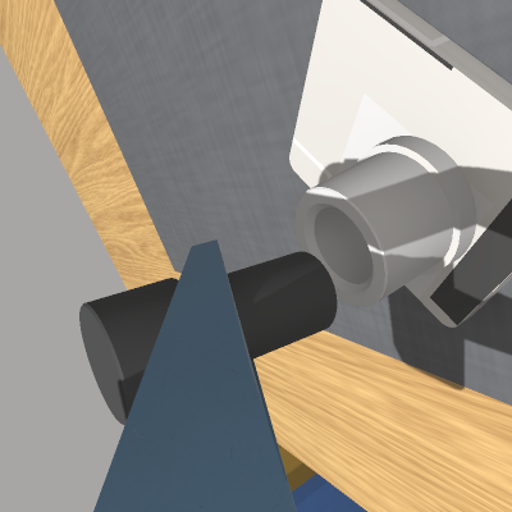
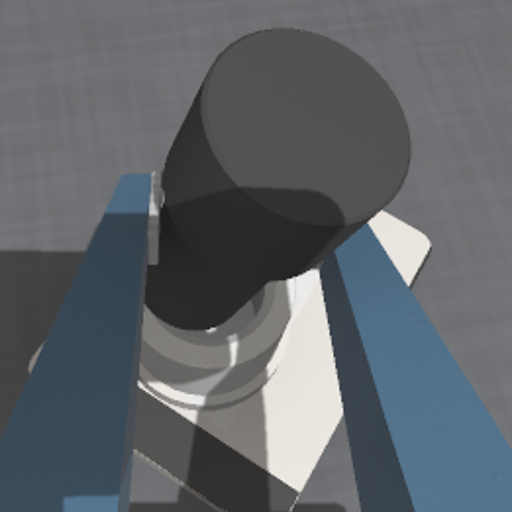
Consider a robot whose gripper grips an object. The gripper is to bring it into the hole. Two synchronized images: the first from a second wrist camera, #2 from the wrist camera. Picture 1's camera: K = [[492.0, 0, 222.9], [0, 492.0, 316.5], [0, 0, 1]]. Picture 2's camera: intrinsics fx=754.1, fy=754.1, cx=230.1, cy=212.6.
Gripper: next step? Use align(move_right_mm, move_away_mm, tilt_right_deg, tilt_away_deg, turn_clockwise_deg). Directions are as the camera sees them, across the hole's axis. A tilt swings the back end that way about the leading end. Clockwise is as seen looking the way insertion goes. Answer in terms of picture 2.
align(3.7, 4.3, -13, 1, 0)
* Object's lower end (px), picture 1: (308,291)
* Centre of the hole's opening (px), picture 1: (336,250)
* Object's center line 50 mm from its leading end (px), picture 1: (124,357)
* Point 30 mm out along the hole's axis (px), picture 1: (244,304)
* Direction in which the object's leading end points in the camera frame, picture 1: [0.85, -0.30, 0.44]
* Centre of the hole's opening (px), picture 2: (210,281)
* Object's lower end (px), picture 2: (191,274)
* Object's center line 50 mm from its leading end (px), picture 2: (296,139)
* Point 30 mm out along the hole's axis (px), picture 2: (219,215)
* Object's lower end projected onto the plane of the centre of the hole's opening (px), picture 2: (189,300)
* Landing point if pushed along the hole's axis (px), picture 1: (348,267)
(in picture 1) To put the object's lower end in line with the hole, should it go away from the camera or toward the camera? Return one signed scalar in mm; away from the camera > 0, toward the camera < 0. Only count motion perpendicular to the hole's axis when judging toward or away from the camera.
1
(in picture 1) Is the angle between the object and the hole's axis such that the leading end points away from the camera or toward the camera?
Away
